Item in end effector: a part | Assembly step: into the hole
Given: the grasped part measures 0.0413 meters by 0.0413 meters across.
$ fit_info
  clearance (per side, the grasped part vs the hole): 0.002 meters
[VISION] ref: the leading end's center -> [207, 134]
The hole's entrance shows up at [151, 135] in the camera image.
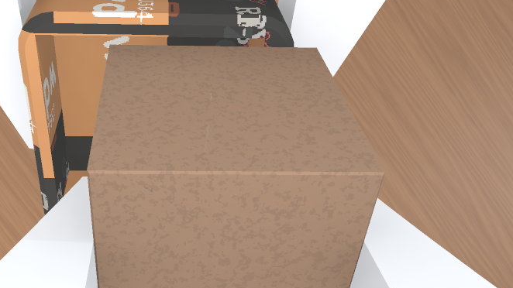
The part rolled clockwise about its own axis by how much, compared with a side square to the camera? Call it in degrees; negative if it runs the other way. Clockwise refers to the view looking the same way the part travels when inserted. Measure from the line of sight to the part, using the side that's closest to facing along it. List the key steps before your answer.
Across its leading end, its midline runs from [114, 133] to [300, 135]
Square to the camera, that would run from [116, 147] to [301, 122]
So it's rolled about 10° clockwise
Answer: 10
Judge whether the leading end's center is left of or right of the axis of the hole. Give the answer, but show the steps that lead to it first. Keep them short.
Leading end at [207, 134], hole at [151, 135]
Gap along the axis ≈ 0.2 mm
Pushed straight in, it lands at [207, 134]
Its miss has a component of 56.4 px right
Scale that way ≈ 4.51 px/mm
Offset = 56.4 / 4.51 = 12.5 mm
Answer: right
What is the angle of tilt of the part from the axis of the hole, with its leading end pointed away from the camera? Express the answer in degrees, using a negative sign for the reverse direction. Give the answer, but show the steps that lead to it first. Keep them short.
If it were straight, the part would be seen about 31° from end-on
It's seen about 31° from end-on
Its rear end leans 31 - 31 = 0°
Answer: 0
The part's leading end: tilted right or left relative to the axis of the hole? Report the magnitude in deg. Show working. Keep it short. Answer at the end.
Leading end at [207, 134]
30 mm back along its center line: [219, 221]
If it were straight, that would be at [219, 221]
The difference has a component of 0.0 px right
At about 5.56 px/mm, that's 0.0 / 5.56 = 0.0 mm
Its rear end leans asin(0.0 / 30) = 0° that way
Answer: 0 degrees
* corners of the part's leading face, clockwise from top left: [109, 43], [316, 47], [286, 207], [118, 207]
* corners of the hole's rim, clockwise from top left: [34, 34], [265, 38], [243, 214], [59, 214]
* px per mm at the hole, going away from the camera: 3.9
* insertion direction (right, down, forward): [-0.03, -0.62, 0.79]
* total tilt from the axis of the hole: 0 degrees
